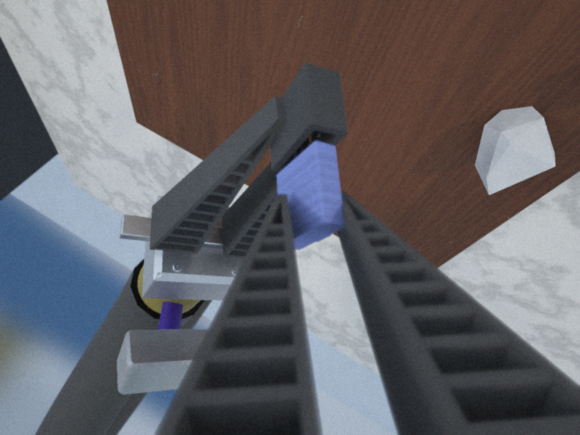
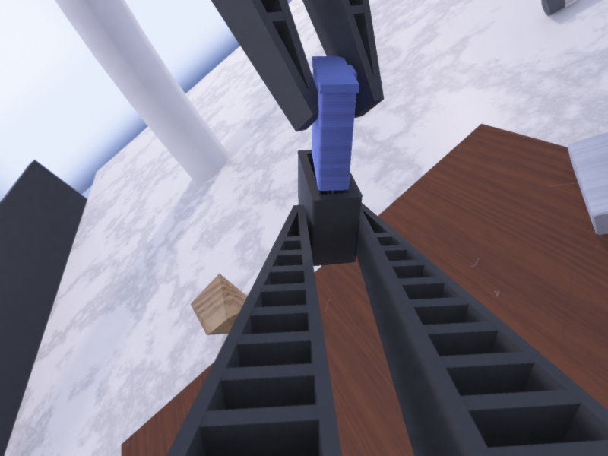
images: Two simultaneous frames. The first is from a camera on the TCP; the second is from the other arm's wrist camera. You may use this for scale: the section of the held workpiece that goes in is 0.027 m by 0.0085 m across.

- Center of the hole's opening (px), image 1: (306, 152)
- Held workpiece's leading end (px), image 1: (304, 161)
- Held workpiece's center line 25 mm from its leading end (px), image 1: (309, 227)
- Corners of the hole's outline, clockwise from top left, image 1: (314, 129), (337, 135), (300, 171), (280, 168)
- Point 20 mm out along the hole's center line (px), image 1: (311, 205)
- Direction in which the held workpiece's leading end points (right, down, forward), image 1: [-0.06, -0.94, 0.35]
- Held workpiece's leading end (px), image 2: (328, 168)
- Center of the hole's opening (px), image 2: (326, 171)
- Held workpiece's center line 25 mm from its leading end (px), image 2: (332, 83)
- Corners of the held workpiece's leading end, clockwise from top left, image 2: (311, 149), (336, 149), (349, 190), (318, 191)
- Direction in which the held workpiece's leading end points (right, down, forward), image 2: [0.00, 0.81, 0.59]
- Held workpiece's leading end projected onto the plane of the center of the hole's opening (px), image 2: (328, 174)
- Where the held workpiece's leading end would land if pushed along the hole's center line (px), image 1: (303, 155)
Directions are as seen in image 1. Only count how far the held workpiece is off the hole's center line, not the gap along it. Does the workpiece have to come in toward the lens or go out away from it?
in
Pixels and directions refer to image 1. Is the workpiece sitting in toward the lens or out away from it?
out
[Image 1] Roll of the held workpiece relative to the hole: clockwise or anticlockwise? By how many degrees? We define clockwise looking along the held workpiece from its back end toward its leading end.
Clockwise, 5°
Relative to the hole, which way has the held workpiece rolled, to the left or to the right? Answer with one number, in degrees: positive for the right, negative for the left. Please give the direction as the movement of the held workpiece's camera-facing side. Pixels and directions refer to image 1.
5
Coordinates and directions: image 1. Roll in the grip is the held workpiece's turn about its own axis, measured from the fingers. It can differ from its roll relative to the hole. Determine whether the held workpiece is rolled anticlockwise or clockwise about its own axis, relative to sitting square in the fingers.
Clockwise
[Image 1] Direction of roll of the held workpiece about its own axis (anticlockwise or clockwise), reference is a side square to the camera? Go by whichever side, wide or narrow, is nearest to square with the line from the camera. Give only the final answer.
Clockwise
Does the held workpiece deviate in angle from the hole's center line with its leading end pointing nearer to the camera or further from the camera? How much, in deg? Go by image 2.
0°
